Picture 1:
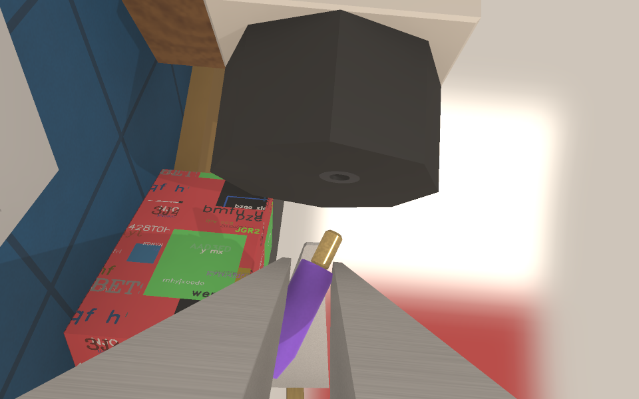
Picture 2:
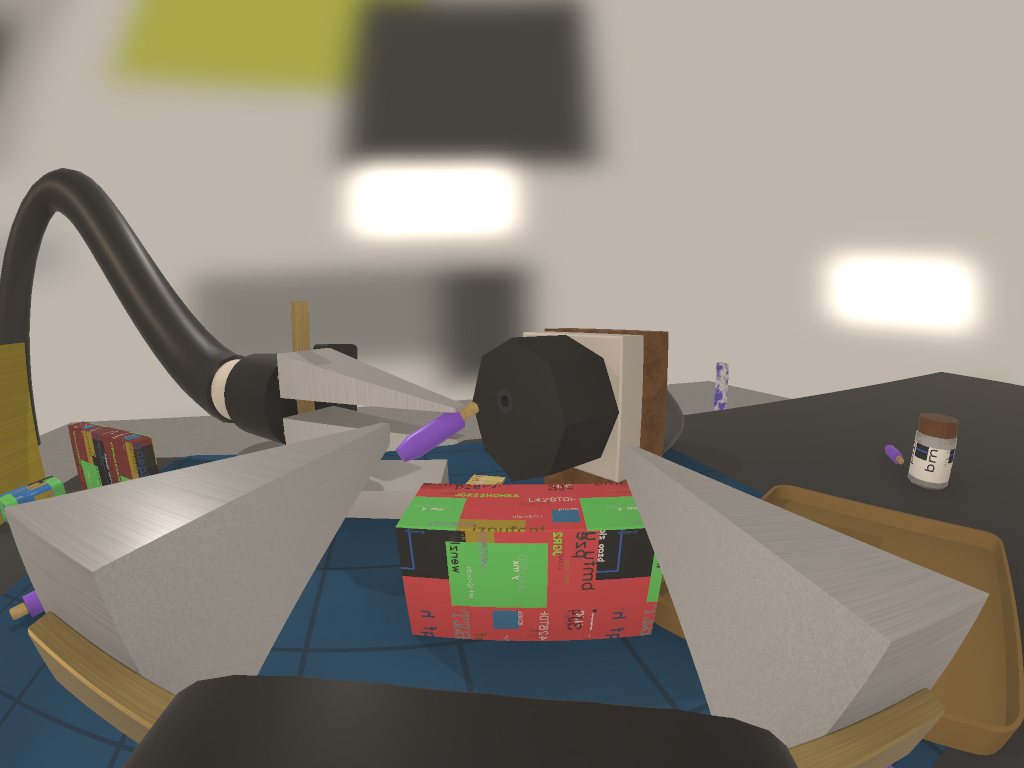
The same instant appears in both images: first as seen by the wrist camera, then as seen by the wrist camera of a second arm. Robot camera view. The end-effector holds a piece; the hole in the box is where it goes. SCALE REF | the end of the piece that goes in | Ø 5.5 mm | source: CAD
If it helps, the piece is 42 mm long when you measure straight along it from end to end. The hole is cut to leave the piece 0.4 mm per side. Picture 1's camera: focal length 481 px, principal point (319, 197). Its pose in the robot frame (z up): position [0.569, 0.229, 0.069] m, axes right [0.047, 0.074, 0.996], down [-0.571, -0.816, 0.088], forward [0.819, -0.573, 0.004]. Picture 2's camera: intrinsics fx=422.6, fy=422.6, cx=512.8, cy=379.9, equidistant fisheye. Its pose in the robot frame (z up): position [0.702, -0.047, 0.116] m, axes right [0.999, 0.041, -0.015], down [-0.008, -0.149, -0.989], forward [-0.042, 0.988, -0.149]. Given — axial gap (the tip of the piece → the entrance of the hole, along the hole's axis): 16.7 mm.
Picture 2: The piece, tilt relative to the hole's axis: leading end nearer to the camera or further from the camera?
Nearer

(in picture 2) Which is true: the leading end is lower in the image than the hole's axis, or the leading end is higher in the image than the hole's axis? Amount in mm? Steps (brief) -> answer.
Leading end at (476, 406), hole at (504, 401)
Gap along the axis ≈ 16.7 mm
Pushed straight in, it lands at (504, 401)
Its miss has a component of 0.1 px toward the bottom of the picture
Scale that way ≈ 2.06 px/mm
Offset = 0.1 / 2.06 = 0.0 mm
Answer: 0.0 mm

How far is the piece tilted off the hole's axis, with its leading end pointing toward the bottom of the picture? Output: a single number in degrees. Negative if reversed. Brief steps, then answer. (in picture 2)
Leading end at (476, 406)
30 mm back along its center line: (423, 440)
If it were straight, that would be at (417, 415)
The difference has a component of 25.2 px toward the bottom of the picture
At about 2.33 px/mm, that's 25.2 / 2.33 = 10.8 mm
Its back end leans asin(10.8 / 30) = 21° that way, so its leading end points toward the top of the picture
Answer: -21
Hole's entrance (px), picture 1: (339, 177)
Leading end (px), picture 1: (335, 232)
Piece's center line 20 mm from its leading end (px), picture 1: (303, 296)
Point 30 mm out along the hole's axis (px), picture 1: (331, 279)
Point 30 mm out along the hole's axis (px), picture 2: (451, 410)
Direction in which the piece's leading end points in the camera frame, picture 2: [0.72, -0.46, 0.52]
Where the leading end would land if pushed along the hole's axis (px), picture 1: (339, 177)

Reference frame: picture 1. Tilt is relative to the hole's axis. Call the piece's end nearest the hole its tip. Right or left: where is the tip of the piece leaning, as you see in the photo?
right
